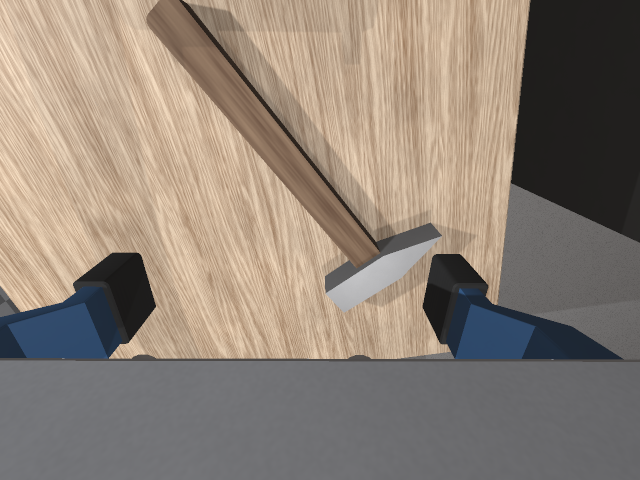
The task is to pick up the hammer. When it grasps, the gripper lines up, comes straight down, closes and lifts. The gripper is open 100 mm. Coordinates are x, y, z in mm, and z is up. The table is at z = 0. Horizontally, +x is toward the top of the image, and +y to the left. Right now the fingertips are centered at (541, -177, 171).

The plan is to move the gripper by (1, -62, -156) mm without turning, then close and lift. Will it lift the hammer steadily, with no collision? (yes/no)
no
